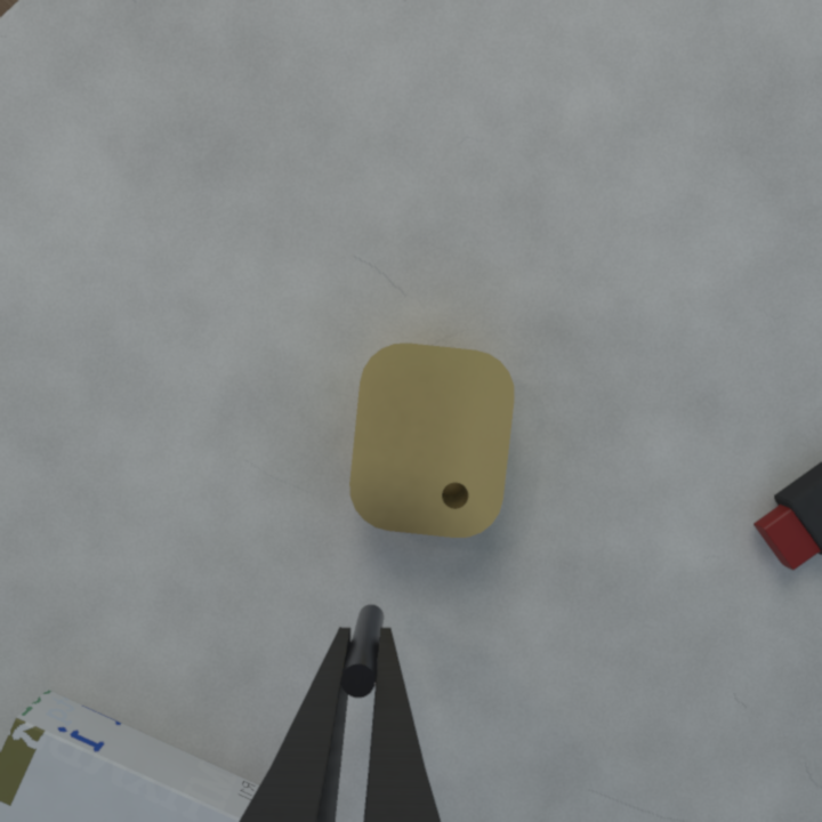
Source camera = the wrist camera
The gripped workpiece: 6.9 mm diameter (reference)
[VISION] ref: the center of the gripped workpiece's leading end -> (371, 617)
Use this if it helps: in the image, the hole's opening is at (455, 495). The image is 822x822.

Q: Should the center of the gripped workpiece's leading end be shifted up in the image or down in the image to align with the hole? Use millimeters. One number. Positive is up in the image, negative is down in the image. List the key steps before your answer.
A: Tip at (371, 617), hole at (455, 495)
Gap along the axis ≈ 1.7 mm
Pushed straight in, it lands at (371, 615)
Its miss has a component of 119.4 px down in the image
Scale that way ≈ 3.7 px/mm
Offset = 119.4 / 3.7 = 32.3 mm
Answer: 32.3
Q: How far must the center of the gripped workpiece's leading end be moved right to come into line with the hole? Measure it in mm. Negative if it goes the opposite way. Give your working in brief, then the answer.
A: Tip at (371, 617), hole at (455, 495)
Gap along the axis ≈ 1.7 mm
Pushed straight in, it lands at (371, 615)
Its miss has a component of 83.6 px left
Scale that way ≈ 3.75 px/mm
Offset = 83.6 / 3.75 = 22.3 mm
Answer: 22.3
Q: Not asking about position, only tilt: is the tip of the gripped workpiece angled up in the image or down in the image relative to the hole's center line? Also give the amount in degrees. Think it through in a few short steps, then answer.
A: Tip at (371, 617)
30 mm back along its center line: (364, 651)
If it were straight, that would be at (364, 661)
The difference has a component of 9.5 px up in the image
At about 4.35 px/mm, that's 9.5 / 4.35 = 2.2 mm
Its rear end leans asin(2.2 / 30) = 4° that way, so its tip points down in the image
Answer: down, 4 degrees
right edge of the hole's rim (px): (468, 495)
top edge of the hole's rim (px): (455, 482)
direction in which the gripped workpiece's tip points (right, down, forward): [0.00, 0.02, 1.00]
